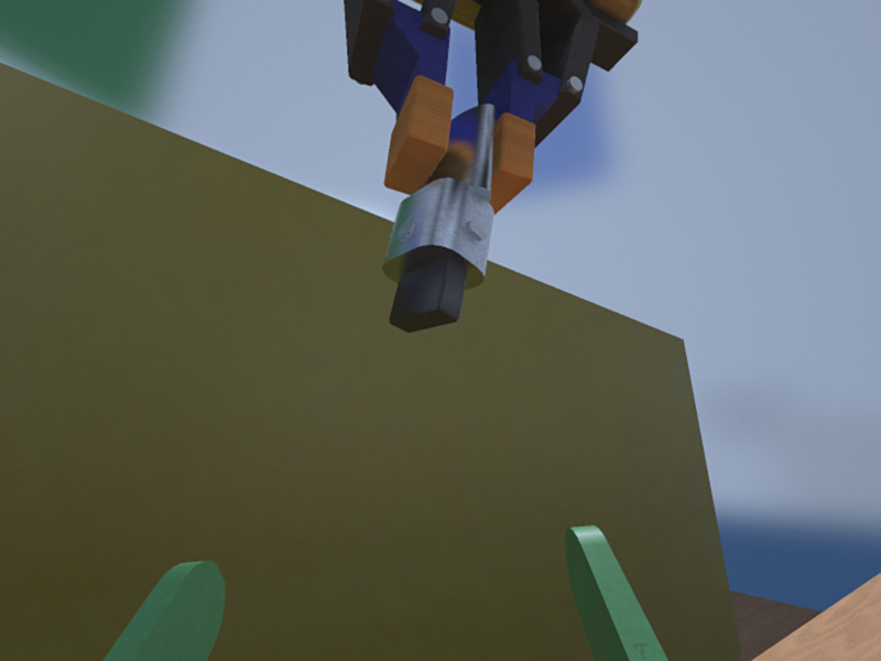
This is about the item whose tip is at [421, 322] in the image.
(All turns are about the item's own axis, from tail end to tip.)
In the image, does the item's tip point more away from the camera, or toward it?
toward
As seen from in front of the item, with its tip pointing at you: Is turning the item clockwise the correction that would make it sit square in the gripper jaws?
no
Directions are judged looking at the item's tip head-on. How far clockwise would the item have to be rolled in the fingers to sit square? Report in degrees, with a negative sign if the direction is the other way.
-22
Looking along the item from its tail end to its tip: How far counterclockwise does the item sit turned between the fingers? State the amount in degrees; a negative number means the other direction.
22
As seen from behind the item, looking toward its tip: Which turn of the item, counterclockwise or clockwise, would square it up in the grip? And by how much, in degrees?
clockwise, 22°
